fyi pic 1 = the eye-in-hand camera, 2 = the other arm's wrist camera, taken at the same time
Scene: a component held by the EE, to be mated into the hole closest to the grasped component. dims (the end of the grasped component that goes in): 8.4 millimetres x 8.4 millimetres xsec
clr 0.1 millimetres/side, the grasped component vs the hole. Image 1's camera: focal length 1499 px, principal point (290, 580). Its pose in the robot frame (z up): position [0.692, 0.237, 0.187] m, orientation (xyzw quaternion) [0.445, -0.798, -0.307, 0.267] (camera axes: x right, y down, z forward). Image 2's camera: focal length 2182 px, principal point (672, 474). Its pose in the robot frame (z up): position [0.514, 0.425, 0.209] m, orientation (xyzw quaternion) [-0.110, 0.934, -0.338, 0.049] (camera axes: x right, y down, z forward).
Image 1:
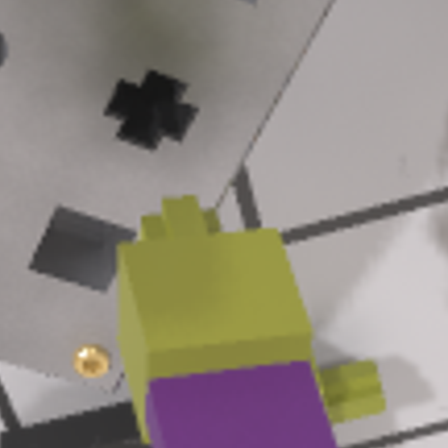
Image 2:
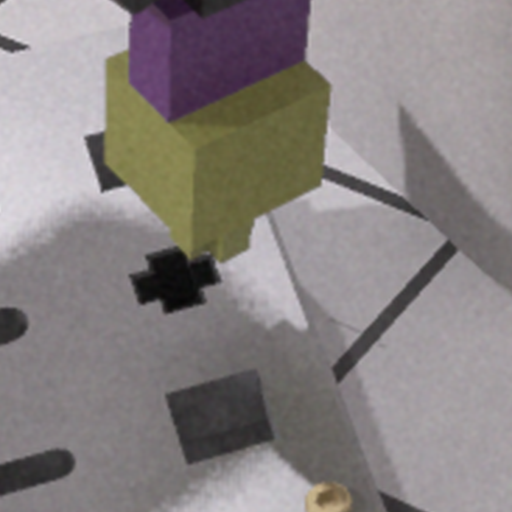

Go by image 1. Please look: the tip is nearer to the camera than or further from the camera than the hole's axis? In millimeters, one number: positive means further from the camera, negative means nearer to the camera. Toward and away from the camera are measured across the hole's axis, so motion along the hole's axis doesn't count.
6.9
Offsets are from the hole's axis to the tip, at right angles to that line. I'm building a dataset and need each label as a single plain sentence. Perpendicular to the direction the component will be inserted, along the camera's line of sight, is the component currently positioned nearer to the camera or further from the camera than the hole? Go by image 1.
It is positioned further from the camera.
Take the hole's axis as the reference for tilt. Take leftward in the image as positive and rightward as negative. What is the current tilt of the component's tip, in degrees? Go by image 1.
8°
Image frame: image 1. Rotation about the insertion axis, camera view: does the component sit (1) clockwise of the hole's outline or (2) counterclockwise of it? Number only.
2
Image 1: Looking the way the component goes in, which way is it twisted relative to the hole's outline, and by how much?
Counterclockwise, 22°
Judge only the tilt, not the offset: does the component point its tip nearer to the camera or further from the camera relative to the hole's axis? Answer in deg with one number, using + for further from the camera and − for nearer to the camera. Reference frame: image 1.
-8
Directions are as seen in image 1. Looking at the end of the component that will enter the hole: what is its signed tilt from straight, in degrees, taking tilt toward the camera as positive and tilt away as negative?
8°
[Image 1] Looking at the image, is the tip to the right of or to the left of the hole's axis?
right
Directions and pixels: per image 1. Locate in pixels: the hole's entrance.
(151, 111)
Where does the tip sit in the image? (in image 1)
(176, 223)
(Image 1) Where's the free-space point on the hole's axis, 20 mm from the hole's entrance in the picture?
(163, 225)
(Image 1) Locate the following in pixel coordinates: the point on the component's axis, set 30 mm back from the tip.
(240, 438)
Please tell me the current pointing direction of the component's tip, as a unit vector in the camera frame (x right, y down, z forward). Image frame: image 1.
[-0.25, -0.83, 0.50]
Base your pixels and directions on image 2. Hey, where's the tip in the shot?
(211, 234)
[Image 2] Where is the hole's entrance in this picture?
(175, 278)
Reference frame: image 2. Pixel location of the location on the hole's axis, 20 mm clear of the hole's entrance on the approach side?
(142, 153)
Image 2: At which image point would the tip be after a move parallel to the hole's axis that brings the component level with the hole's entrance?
(227, 301)
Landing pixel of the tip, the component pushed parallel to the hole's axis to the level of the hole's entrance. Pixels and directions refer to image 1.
(169, 162)
